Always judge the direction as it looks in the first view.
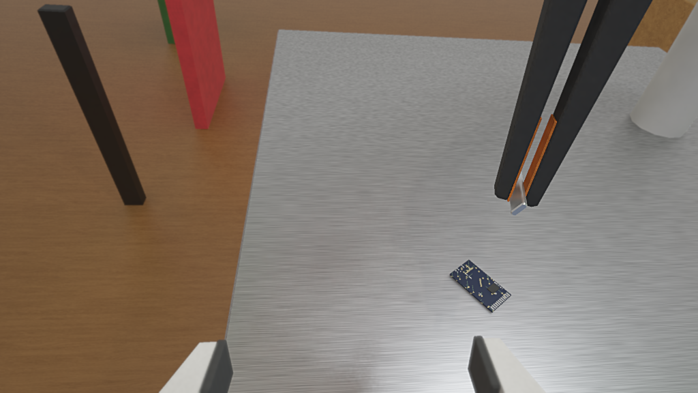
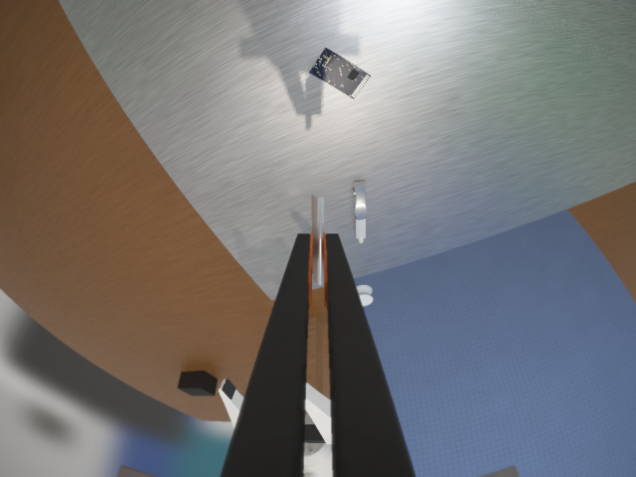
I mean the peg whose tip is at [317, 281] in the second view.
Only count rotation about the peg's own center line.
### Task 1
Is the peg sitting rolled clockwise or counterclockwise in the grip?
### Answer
clockwise
